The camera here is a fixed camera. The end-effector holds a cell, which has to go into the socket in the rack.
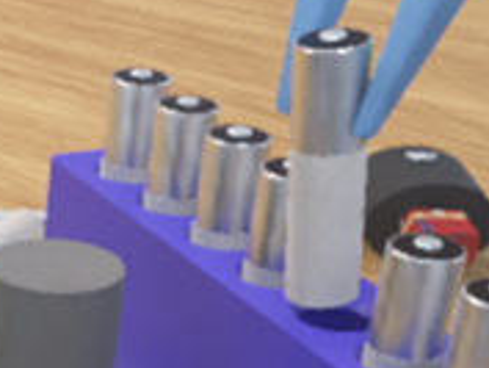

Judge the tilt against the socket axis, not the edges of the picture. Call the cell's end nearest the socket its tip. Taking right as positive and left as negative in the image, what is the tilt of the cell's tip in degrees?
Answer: 8°

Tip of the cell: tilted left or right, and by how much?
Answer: Right by 8°

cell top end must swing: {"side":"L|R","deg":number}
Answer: {"side":"R","deg":8}

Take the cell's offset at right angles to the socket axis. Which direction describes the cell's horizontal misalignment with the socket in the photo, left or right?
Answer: Left
